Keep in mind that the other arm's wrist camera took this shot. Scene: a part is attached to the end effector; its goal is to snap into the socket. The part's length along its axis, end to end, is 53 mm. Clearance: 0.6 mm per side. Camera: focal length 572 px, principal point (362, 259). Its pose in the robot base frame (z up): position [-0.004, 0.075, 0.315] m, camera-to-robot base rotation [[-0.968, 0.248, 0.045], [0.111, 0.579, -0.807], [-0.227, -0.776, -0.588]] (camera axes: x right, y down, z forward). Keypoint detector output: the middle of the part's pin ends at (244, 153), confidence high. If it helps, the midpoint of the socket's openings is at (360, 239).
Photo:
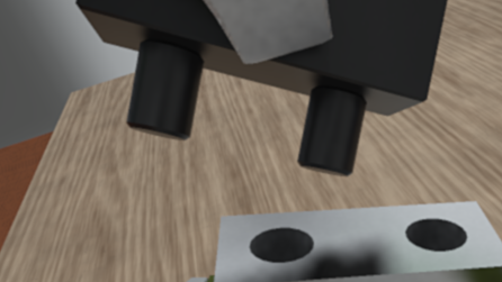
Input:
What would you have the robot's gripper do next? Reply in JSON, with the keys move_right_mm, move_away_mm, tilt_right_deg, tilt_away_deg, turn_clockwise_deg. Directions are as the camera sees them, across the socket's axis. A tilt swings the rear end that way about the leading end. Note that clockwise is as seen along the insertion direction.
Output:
{"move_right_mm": 17.1, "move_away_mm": -4.8, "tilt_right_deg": -14, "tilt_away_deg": -30, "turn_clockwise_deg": 3}
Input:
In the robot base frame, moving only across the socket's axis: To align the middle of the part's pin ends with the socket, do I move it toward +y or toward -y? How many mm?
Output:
+y, 5 mm
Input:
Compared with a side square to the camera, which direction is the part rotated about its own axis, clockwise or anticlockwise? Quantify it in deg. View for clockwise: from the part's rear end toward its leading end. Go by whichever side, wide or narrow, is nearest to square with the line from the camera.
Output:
Anticlockwise, 3°
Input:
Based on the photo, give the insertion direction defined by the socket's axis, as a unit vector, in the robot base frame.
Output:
[0.25, 0.01, -0.97]
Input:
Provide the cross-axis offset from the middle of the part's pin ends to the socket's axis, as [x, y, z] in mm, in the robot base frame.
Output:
[-16.5, 4.9, -4.1]
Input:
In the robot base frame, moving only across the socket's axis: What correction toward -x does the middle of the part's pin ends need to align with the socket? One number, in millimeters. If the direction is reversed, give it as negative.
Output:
17
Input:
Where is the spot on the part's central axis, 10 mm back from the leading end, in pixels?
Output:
(257, 86)
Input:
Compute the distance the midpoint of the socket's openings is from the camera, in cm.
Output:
9.0 cm
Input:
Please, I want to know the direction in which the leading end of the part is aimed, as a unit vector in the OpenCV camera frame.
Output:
[-0.20, 0.98, 0.07]
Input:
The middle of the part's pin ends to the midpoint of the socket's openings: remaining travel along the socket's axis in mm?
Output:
13 mm
